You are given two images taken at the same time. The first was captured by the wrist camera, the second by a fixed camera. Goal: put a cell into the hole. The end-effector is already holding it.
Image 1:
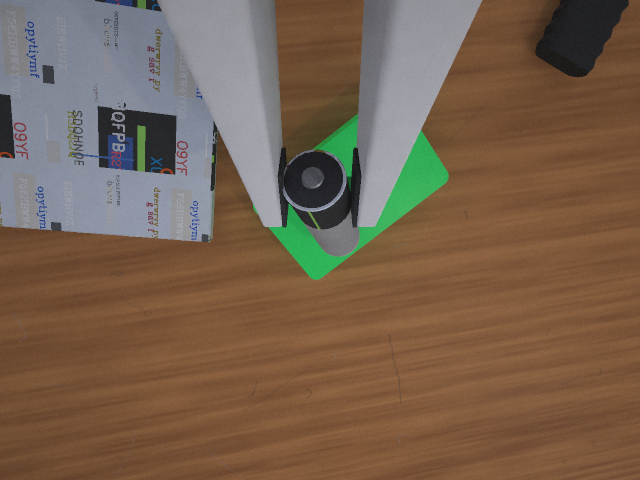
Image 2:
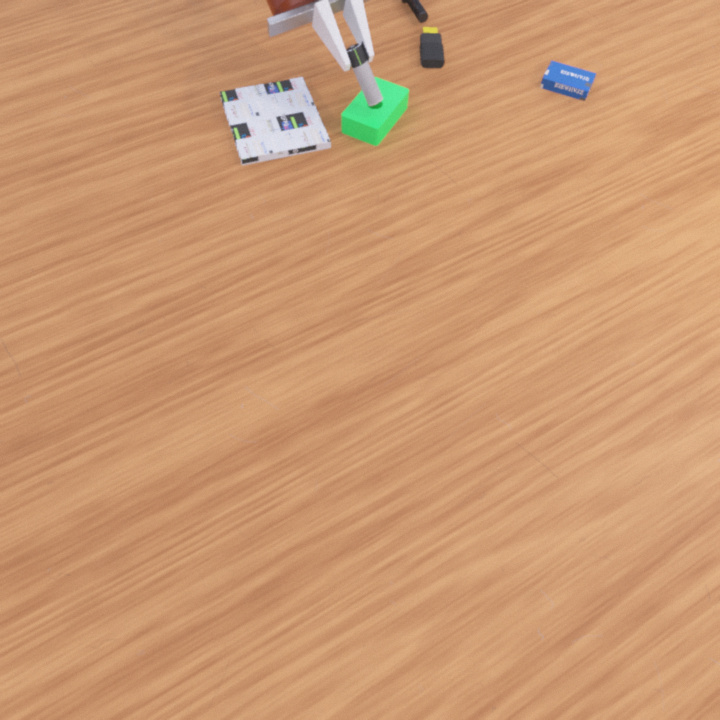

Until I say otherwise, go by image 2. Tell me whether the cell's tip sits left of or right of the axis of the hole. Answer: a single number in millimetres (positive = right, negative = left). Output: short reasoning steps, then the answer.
Tip at (375, 102), hole at (374, 103)
Gap along the axis ≈ 11.9 mm
Pushed straight in, it lands at (375, 113)
Its miss has a component of 0.9 px right
Scale that way ≈ 1.09 px/mm
Offset = 0.9 / 1.09 = 0.8 mm
Answer: +0.8

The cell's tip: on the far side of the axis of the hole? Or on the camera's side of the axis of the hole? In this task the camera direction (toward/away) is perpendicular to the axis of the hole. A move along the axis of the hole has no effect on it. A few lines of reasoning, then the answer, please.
Image 2: tip at (375, 102), hole at (374, 103)
Image 1: tip at (338, 236), hole at (347, 196)
Let g be the gap along the axis, d the offset away from image 2's camera, and s the offset to the right in image 2
s ≈ 0.8 mm
In image 2 it looks 1.6 mm out along the axis: 0.79 g + 0.61 d = 1.6
In image 1 it looks 12.6 mm across the axis (down is positive): -0.99 d - 0.14 s = 12.6
Solving: g = 11.9 mm, d = -12.8 mm
Answer: camera's side

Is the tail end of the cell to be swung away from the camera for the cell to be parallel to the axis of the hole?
no

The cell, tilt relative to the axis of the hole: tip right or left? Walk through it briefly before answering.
Tip at (375, 102)
50 mm back along its center line: (352, 47)
If it were straight, that would be at (378, 50)
The difference has a component of 26.5 px left
At about 1.19 px/mm, that's 26.5 / 1.19 = 22.3 mm
Its tail end leans asin(22.3 / 50) = 26° that way, so its tip points right
Answer: right
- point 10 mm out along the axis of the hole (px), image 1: (352, 200)
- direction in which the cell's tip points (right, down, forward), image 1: [0.16, 0.23, 0.96]
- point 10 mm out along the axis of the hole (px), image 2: (375, 94)
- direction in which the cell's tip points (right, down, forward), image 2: [0.41, 0.71, 0.57]
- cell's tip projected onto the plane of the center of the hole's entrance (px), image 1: (333, 228)

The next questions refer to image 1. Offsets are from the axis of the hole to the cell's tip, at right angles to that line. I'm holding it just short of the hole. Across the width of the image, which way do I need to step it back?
To the right.
